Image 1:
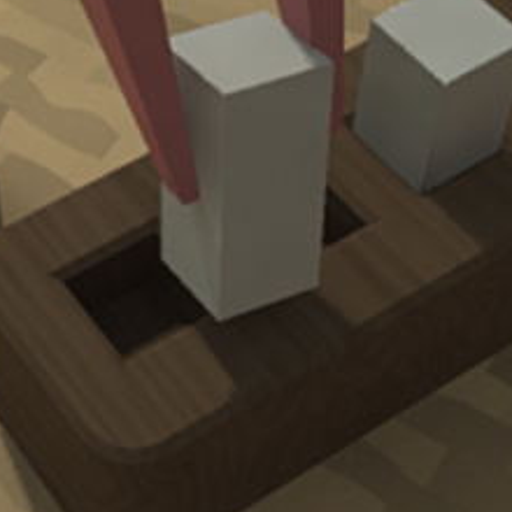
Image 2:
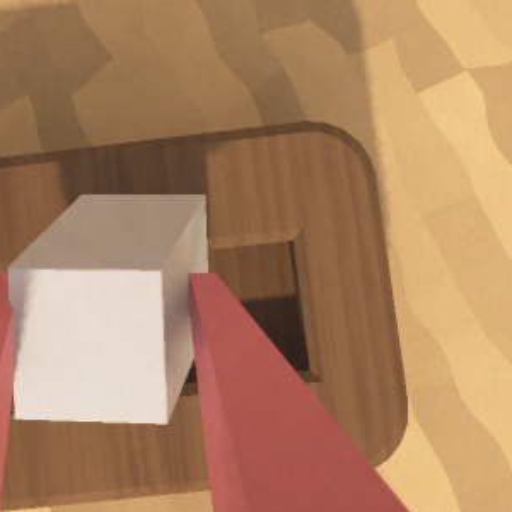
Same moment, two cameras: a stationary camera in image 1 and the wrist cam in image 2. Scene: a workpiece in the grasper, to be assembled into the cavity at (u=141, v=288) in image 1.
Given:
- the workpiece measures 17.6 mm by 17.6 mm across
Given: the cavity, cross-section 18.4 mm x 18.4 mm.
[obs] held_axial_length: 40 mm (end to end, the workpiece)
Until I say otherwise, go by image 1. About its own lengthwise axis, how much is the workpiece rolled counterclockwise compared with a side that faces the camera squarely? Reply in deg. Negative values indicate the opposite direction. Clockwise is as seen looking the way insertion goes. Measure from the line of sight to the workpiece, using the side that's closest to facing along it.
33
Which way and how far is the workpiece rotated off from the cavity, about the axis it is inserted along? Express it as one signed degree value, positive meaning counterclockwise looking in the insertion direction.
-6°
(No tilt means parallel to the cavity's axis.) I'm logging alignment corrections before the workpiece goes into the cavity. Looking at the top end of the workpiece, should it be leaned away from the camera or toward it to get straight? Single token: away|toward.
toward
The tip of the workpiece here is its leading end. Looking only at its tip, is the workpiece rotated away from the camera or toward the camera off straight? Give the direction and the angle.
Toward the camera, 16°
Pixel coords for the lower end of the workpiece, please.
[238, 272]
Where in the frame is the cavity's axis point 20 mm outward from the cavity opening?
[142, 210]
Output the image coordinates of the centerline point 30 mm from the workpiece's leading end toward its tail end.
[244, 108]
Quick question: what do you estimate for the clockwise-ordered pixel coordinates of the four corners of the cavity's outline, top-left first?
[61, 276], [155, 225], [222, 301], [125, 356]
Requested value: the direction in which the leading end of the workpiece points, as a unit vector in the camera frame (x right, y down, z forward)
[0.04, 0.82, 0.57]
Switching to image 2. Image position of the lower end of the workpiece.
[145, 256]
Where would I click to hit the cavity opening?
[237, 312]
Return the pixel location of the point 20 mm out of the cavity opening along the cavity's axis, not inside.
[239, 319]
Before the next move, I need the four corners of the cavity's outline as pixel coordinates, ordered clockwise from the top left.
[165, 254], [293, 240], [310, 371], [181, 385]
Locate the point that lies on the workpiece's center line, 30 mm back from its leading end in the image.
[103, 320]
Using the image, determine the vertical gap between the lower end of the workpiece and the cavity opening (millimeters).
6.0 mm
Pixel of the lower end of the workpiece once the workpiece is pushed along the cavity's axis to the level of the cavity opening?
[147, 255]
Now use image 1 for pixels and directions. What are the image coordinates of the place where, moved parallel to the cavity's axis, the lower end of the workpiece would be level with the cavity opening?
[236, 294]
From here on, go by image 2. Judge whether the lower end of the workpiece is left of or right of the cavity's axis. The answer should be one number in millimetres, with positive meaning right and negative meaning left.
-12.8
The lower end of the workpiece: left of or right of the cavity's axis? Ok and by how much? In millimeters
left, 12.8 mm
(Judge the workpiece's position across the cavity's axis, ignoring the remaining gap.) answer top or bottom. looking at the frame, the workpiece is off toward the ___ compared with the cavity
top
